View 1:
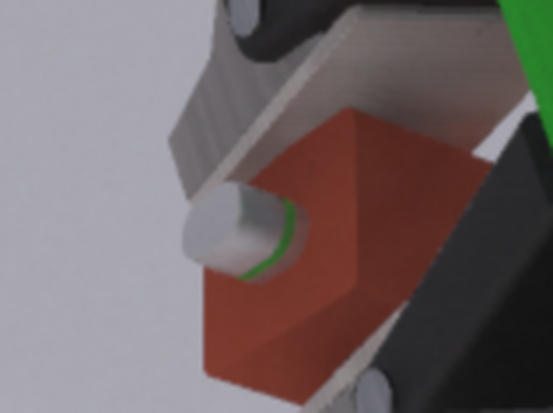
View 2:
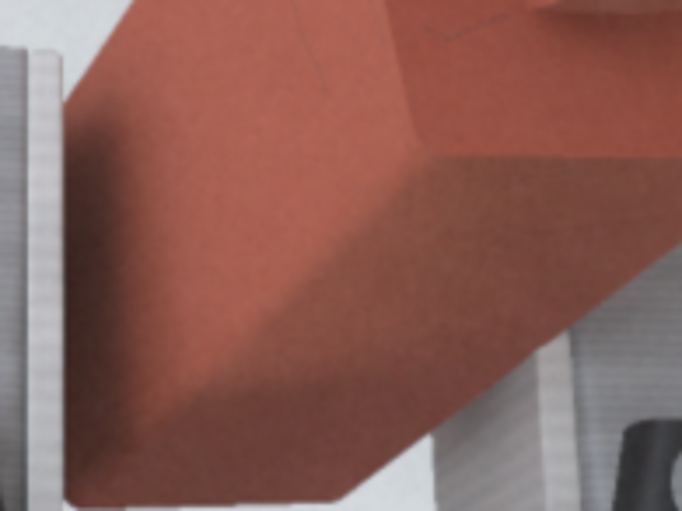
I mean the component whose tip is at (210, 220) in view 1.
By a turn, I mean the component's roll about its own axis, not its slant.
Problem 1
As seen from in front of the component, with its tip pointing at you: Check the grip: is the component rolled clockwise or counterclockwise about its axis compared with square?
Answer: clockwise
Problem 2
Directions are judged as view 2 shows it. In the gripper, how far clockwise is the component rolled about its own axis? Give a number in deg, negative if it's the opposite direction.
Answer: -7
